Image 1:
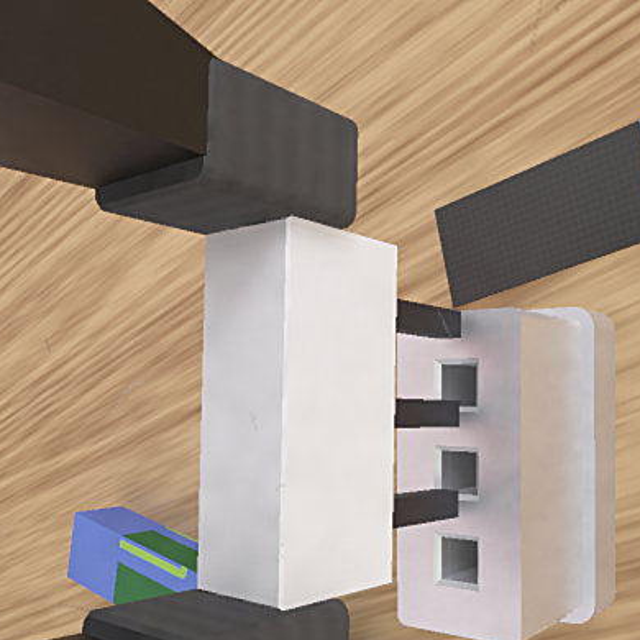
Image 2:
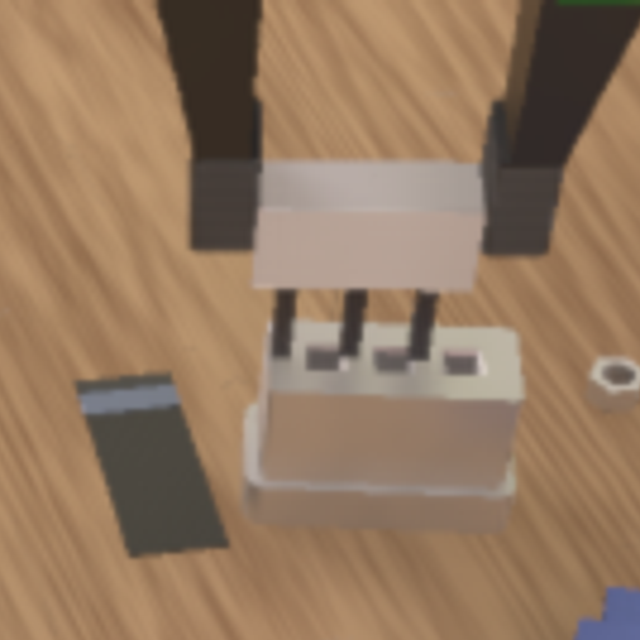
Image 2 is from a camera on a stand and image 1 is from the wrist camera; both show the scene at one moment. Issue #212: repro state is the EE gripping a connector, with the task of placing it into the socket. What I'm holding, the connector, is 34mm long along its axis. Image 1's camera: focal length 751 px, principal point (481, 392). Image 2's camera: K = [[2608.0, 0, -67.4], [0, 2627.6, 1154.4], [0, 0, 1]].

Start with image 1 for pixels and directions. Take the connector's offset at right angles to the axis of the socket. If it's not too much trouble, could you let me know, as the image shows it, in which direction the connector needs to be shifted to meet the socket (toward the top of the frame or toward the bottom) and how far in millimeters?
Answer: Toward the bottom of the frame, 8 mm
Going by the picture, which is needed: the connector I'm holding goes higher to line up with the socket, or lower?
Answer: lower
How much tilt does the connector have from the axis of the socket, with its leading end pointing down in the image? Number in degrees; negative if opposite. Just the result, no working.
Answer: 2
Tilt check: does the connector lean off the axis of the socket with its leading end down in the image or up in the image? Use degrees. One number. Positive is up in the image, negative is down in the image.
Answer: -2
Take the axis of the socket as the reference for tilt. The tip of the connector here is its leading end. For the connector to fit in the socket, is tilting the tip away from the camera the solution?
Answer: Yes
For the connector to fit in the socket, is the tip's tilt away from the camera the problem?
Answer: No
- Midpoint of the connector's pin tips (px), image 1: (449, 413)
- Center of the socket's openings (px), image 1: (456, 473)
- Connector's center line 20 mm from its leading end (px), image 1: (342, 412)
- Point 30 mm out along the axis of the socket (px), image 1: (293, 498)
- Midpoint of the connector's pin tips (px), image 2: (348, 352)
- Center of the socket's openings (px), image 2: (394, 359)
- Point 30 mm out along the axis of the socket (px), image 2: (420, 207)
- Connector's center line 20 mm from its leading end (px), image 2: (361, 256)
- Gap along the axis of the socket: 0.1 cm
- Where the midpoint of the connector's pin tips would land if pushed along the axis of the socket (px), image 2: (347, 358)
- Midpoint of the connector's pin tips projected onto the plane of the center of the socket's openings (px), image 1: (454, 413)
